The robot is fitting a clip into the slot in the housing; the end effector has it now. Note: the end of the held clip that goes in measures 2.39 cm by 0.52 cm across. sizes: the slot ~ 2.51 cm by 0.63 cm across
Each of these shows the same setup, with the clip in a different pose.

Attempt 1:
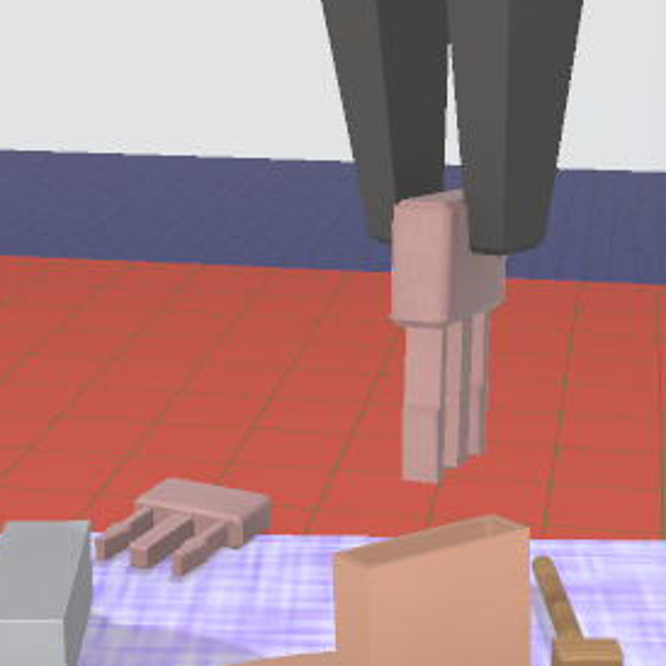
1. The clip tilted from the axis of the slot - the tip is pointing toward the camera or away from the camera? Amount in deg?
toward, 3°

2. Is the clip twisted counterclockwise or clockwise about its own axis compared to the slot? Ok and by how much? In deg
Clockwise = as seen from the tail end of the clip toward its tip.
counterclockwise, 36°

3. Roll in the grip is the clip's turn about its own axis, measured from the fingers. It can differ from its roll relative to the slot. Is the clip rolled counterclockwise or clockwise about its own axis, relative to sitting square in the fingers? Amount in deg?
counterclockwise, 26°

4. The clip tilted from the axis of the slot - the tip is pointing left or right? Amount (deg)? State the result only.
left, 4°
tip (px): [444, 465]
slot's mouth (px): [431, 540]
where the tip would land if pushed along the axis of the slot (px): [446, 536]

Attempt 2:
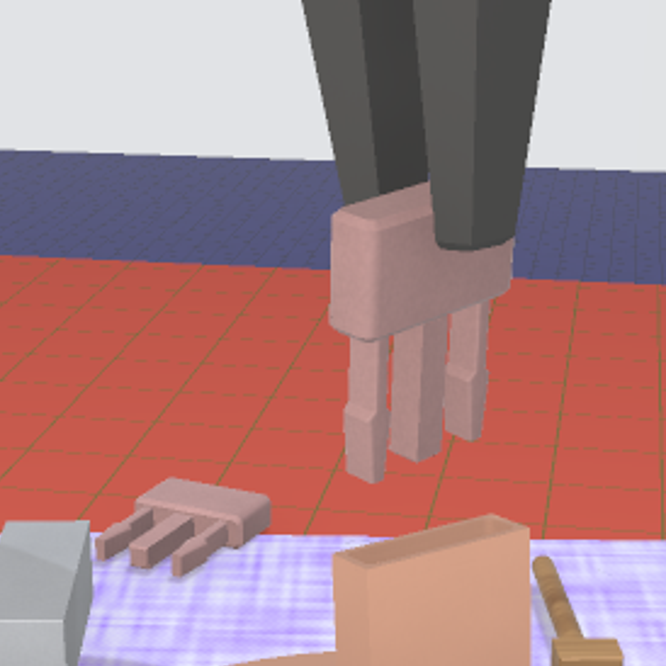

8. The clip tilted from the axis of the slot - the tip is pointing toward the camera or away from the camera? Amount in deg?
away, 11°

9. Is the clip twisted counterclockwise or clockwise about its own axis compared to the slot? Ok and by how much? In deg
counterclockwise, 11°

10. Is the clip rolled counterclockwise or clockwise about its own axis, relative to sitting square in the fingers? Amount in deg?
clockwise, 1°

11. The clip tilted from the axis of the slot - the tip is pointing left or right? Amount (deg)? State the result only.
left, 4°
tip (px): [415, 453]
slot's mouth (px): [431, 540]
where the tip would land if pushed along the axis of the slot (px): [418, 543]

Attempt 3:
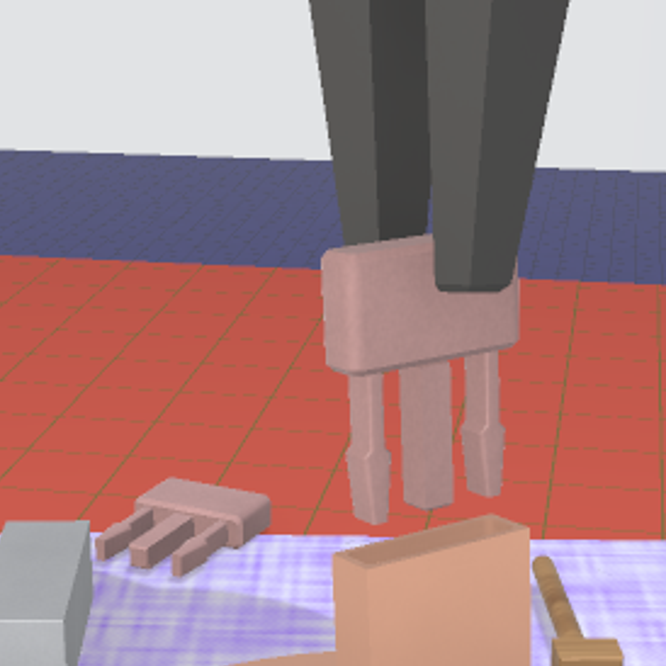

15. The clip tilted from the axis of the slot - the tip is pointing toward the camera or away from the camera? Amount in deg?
0°

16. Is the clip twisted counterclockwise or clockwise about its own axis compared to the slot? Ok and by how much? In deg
0°

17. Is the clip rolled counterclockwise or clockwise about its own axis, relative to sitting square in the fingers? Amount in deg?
clockwise, 12°

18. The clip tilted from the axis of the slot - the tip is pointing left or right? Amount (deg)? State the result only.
0°
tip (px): [428, 505]
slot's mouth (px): [431, 540]
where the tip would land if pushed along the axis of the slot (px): [429, 540]

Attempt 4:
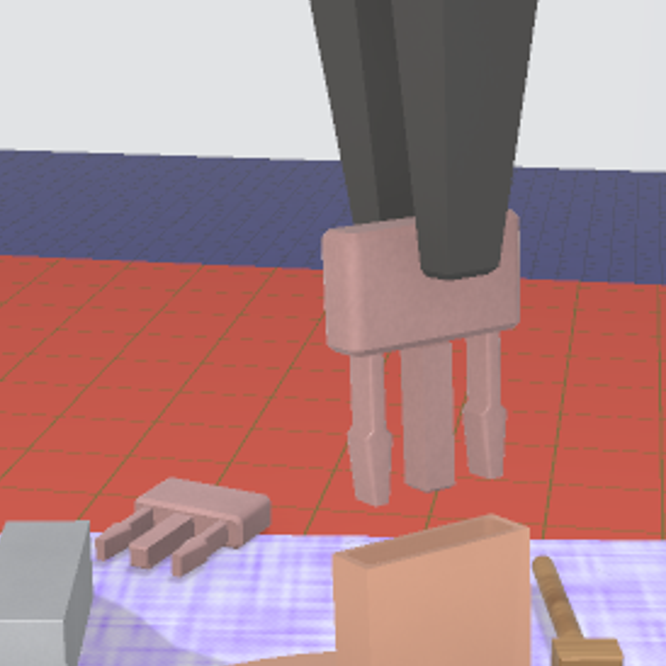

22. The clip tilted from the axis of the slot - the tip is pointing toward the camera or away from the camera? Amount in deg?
0°

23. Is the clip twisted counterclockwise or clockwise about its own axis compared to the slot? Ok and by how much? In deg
0°

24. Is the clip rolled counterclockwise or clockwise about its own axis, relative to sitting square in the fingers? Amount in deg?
0°

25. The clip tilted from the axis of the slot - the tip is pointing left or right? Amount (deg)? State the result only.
0°
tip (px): [430, 487]
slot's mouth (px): [431, 540]
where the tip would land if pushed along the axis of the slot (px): [431, 540]

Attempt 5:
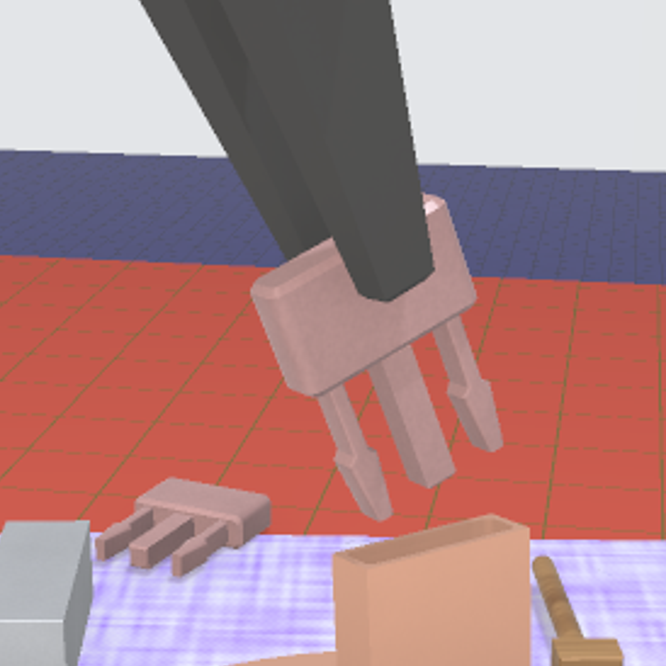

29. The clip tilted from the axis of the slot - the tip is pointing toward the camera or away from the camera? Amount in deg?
away, 12°

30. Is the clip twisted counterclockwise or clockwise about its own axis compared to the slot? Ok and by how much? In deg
clockwise, 4°

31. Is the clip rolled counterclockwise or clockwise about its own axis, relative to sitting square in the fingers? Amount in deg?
clockwise, 4°

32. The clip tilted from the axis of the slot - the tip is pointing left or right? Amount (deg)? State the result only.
right, 16°
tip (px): [433, 478]
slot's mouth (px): [431, 540]
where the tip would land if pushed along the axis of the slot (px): [435, 539]

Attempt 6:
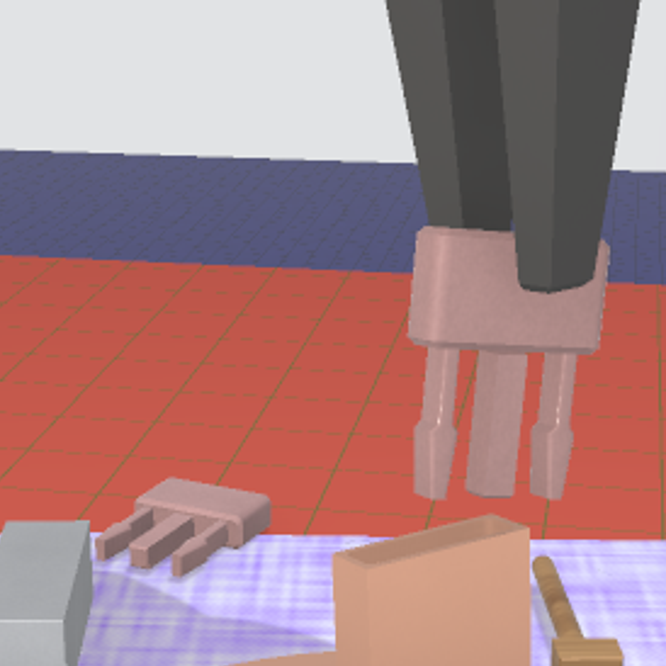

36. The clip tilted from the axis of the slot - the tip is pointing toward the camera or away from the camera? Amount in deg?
toward, 8°

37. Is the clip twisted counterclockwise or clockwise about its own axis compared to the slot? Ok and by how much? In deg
clockwise, 6°

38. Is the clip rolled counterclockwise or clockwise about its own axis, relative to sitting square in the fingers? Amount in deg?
clockwise, 13°

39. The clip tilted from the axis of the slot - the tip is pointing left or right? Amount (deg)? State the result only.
left, 7°
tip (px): [488, 495]
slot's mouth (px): [431, 540]
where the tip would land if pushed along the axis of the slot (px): [489, 526]
